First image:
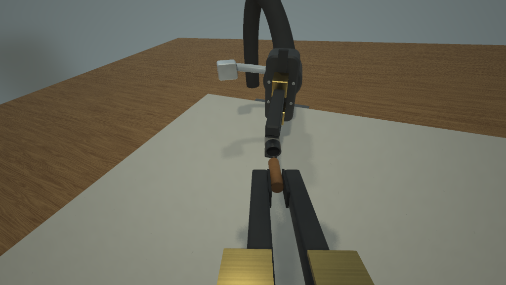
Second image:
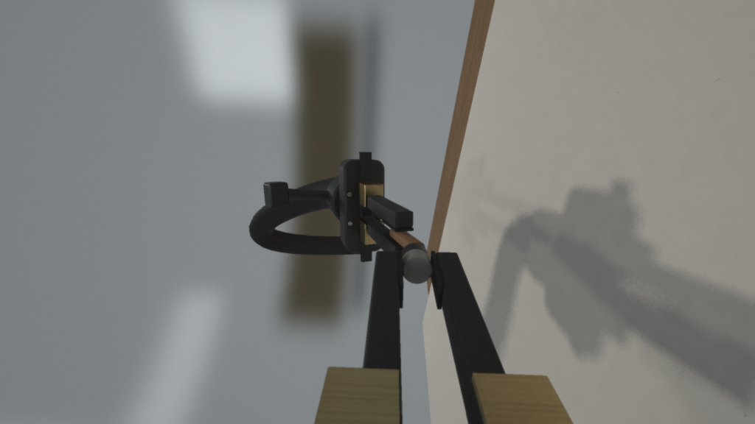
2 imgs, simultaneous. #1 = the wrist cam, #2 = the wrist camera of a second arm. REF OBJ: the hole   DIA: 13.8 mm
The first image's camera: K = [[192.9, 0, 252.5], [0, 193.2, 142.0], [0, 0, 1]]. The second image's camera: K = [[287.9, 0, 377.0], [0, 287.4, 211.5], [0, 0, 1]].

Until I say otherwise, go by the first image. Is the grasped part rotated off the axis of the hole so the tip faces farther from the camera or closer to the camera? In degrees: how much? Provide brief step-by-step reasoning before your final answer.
Tip at (273, 162)
30 mm back along its center line: (275, 177)
If it were straight, that would be at (275, 186)
The difference has a component of 6.9 px closer to the camera
At about 0.67 px/mm, that's 6.9 / 0.67 = 10.3 mm
Its back end leans asin(10.3 / 30) = 20° that way, so its tip points farther from the camera
So: Farther, 20°

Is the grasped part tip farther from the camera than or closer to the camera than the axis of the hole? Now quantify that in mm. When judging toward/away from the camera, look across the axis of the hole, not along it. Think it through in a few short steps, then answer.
The first image: tip at (273, 162), hole at (273, 152)
The second image: tip at (418, 249), hole at (414, 255)
Let g be the gap along the axis, d the offset away from the first image's camera, and s the offset to the right in the first image
s ≈ -0.4 mm
In the first image it looks 10.5 mm out along the axis: 0.7 g + 0.71 d = 10.5
In the second image it looks 3.5 mm across the axis (right is positive): 0.95 d - 0.3 s = 3.5
Solving: g = 11.4 mm, d = 3.6 mm
So: Farther, 3.6 mm
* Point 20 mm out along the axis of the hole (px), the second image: (412, 245)
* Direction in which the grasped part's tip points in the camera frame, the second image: [0.29, 0.21, -0.93]
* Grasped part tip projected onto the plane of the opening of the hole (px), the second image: (419, 255)
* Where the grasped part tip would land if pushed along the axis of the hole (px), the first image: (272, 154)

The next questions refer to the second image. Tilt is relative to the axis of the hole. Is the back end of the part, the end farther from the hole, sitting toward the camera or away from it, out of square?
Toward the camera

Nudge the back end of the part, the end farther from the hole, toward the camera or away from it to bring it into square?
Away from it
